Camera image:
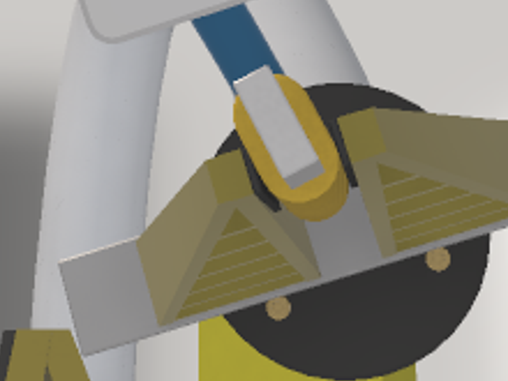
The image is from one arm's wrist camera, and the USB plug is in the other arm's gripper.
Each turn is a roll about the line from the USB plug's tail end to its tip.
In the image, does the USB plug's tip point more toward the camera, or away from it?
toward
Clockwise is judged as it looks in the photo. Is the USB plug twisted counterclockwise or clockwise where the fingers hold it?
counterclockwise
